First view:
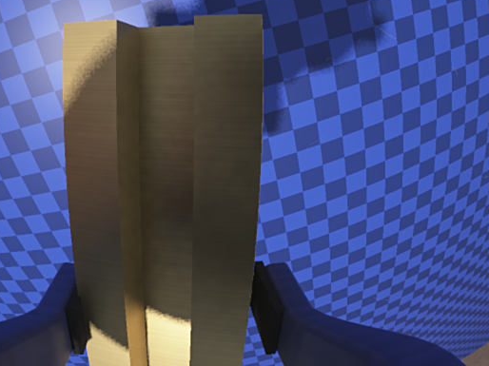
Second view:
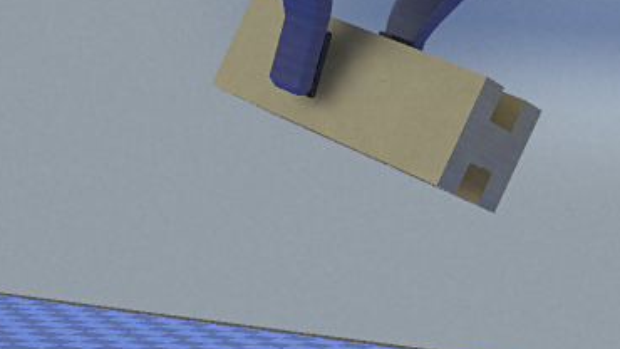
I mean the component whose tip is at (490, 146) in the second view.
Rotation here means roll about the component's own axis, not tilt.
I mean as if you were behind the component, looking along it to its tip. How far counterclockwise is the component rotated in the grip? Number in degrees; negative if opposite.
+15

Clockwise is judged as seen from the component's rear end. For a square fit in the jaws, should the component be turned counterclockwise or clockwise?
clockwise
